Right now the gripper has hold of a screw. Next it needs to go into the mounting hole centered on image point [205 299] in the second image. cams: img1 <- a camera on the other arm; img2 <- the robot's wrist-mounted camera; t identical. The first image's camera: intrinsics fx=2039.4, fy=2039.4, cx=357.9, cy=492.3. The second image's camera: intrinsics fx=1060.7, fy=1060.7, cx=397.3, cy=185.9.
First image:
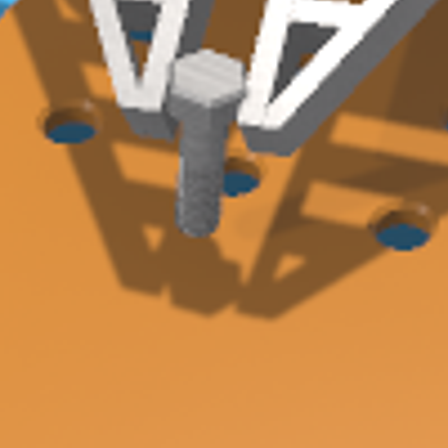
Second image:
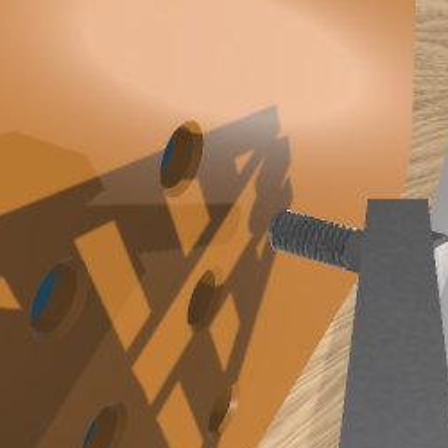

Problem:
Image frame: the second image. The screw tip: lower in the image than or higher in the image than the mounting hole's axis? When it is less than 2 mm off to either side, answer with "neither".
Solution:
higher
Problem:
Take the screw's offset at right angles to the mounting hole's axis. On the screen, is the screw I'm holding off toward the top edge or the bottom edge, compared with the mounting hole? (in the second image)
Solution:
top
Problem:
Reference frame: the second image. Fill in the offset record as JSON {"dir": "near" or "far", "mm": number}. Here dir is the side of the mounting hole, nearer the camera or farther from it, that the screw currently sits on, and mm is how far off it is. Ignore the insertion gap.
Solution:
{"dir": "far", "mm": 6}
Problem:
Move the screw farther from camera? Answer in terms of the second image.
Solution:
No
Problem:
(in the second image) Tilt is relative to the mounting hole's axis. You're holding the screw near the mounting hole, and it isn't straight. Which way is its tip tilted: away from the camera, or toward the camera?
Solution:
away
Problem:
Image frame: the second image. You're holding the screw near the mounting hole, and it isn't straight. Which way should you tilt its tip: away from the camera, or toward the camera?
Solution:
toward
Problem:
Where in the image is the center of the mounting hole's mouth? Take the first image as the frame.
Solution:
(233, 172)
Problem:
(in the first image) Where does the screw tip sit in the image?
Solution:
(197, 222)
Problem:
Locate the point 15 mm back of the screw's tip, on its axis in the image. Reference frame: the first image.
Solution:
(205, 116)
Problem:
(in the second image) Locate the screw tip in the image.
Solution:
(278, 228)
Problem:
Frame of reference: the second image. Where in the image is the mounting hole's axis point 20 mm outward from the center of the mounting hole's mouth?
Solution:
(369, 355)
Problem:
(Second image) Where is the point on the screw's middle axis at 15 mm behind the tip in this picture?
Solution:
(393, 261)
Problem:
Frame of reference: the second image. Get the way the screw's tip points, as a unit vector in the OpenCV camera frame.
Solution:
[-0.90, -0.22, 0.38]
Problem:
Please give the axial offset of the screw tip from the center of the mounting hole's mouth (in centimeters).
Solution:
0.3
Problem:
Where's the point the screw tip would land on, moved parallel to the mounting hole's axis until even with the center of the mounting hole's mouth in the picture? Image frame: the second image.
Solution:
(254, 221)
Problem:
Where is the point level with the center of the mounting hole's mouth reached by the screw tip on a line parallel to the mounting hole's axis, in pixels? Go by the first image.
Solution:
(199, 243)
